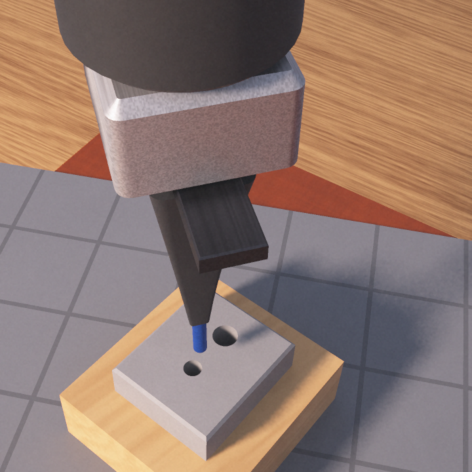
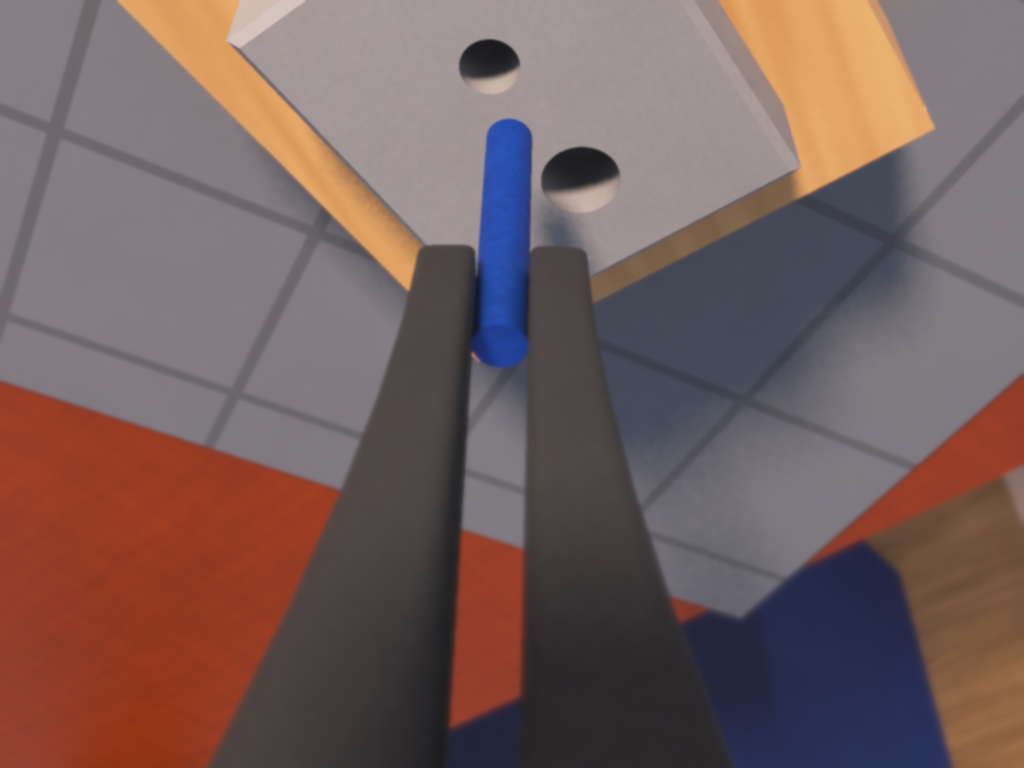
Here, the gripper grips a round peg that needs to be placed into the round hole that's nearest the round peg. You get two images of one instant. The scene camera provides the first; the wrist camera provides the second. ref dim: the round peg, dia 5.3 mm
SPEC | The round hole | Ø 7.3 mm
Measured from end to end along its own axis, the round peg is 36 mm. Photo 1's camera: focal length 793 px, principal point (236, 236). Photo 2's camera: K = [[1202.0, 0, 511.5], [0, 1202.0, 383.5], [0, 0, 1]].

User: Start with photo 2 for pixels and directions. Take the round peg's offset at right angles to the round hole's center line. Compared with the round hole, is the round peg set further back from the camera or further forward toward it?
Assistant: Further back
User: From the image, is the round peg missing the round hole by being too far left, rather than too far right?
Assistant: No
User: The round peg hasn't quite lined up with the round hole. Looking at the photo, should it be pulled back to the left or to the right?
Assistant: It should be pulled back to the left.
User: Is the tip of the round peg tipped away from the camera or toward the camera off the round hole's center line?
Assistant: away
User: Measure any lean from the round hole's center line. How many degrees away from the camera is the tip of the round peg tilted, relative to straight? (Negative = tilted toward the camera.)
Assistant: 2°
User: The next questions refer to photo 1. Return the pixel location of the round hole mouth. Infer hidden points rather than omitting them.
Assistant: (192, 368)
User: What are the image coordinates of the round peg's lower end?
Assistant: (200, 347)
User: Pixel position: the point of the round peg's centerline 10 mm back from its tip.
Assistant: (199, 332)
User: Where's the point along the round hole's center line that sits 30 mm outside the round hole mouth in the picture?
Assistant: (192, 322)
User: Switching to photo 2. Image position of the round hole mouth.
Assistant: (489, 66)
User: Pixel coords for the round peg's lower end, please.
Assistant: (509, 138)
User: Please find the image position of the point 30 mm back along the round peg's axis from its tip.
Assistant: (501, 306)
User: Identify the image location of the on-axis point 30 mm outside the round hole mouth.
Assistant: (484, 222)
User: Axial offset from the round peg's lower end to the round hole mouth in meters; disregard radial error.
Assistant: 0.0097 m
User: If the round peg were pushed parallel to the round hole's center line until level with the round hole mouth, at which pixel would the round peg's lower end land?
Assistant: (509, 93)
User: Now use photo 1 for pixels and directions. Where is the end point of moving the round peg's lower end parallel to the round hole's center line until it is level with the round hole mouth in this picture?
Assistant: (200, 361)
